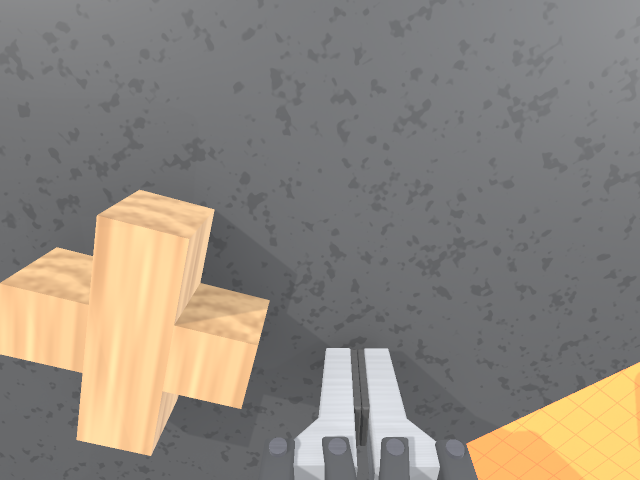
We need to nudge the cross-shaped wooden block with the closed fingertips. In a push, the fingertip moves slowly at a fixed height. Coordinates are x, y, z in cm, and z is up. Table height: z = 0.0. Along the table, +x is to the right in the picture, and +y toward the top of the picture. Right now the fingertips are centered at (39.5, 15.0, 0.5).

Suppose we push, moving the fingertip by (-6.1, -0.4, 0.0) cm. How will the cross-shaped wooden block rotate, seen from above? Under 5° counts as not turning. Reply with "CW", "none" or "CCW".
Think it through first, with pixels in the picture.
The push goes from (356, 367) to (179, 376).
In the picture, it goes mostly left.
The center of mass is at (145, 324). Projected to the push's height, it's at (155, 311).
The push's line passes below the center of mass.
Pushing left, below the center of mass, turns it clockwise.
Answer: CW
